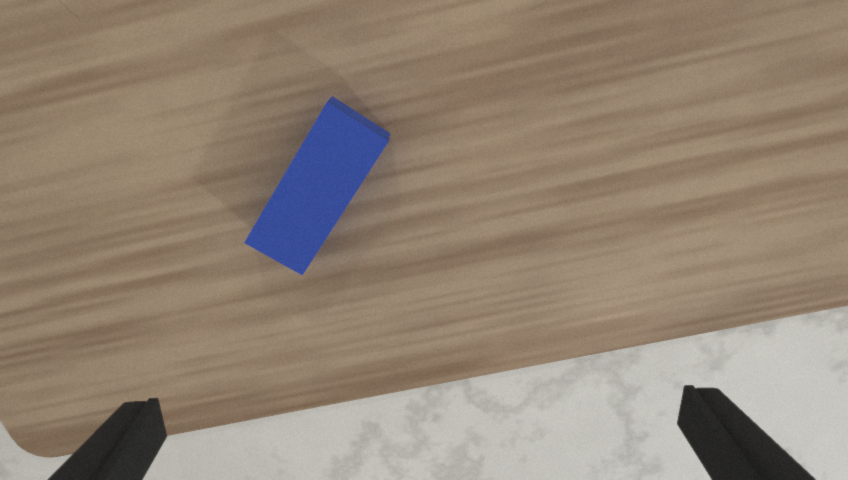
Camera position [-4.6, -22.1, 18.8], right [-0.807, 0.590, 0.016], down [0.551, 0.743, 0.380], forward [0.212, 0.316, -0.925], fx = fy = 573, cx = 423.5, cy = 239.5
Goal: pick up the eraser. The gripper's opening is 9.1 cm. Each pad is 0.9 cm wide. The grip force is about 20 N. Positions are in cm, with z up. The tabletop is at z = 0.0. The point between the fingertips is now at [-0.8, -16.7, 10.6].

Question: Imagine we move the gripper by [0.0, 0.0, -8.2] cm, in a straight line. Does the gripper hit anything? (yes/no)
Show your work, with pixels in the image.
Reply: Path of the gripper's tip: [422, 410] to [418, 236]
Height above the table: 10.6 cm to 2.4 cm
Nothing is in the way.
Answer: no
